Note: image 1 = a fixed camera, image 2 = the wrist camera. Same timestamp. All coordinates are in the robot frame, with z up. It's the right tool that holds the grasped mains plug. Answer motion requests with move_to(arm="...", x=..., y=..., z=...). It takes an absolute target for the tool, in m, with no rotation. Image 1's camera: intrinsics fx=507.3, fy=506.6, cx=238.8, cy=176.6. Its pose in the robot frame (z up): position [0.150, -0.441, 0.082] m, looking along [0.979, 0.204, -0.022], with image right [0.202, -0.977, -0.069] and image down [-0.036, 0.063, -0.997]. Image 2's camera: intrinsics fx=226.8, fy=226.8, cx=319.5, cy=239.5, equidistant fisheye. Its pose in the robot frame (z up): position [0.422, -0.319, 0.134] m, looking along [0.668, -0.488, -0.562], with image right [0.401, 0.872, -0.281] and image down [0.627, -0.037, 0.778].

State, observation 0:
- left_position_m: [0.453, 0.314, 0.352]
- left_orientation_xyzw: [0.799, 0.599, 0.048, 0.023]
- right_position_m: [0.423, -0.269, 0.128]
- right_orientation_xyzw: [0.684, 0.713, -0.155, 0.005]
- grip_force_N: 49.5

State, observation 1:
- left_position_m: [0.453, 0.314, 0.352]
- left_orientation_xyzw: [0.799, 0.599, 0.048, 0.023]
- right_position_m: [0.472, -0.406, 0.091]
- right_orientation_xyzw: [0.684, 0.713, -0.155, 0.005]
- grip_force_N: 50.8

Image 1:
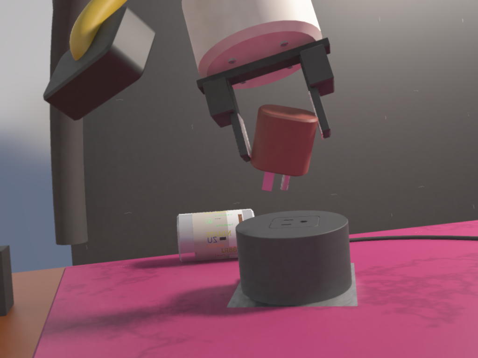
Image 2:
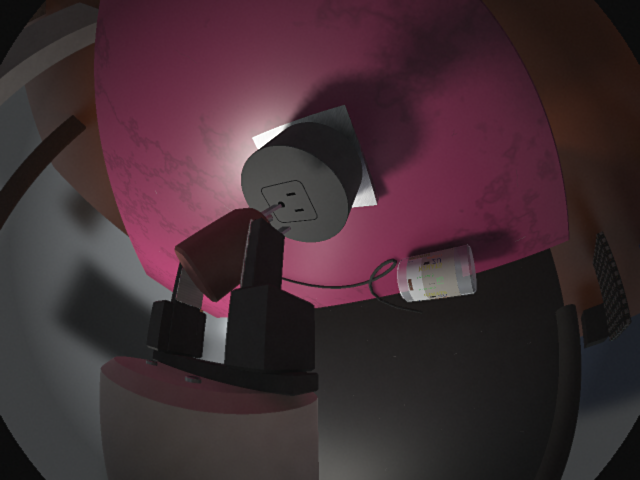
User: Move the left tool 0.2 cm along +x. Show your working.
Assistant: Now at [0.453, 0.314, 0.352]
Move by [0.002, 0.000, 0.000]
x: 0.453 + 0.002 = 0.455
y: 0.314 + 0.000 = 0.314
z: 0.352 + 0.000 = 0.352
=> move_to(arm="left", x=0.455, y=0.314, z=0.352)
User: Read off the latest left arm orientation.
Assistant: [0.799, 0.599, 0.048, 0.023]
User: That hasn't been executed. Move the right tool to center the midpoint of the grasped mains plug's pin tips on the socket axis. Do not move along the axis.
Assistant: move_to(arm="right", x=0.481, y=-0.416, z=0.092)
